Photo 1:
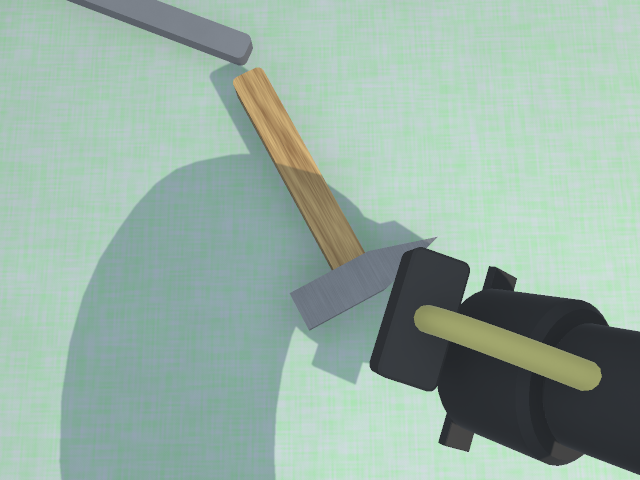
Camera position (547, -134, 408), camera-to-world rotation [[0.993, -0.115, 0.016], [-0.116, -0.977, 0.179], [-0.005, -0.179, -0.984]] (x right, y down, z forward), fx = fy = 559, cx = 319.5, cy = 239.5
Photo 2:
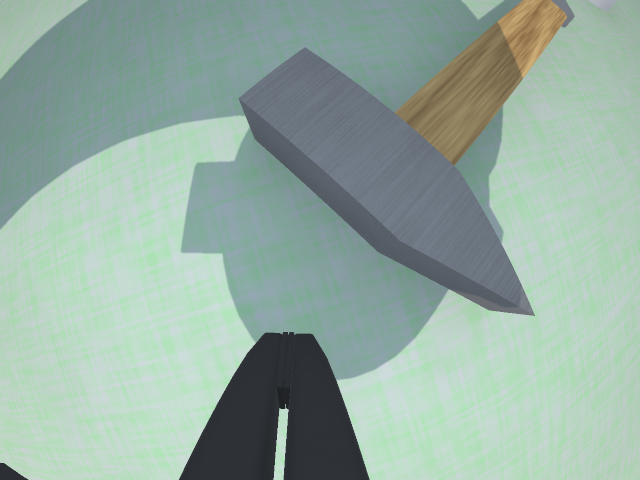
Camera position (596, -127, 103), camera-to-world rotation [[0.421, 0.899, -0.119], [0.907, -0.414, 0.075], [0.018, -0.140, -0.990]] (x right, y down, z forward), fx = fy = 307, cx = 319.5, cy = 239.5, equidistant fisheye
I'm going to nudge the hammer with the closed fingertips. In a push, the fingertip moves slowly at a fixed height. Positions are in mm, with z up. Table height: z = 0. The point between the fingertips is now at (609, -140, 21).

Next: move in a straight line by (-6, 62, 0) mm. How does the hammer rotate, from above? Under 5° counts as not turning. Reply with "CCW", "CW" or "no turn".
CCW

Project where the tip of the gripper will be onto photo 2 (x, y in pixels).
(473, 228)
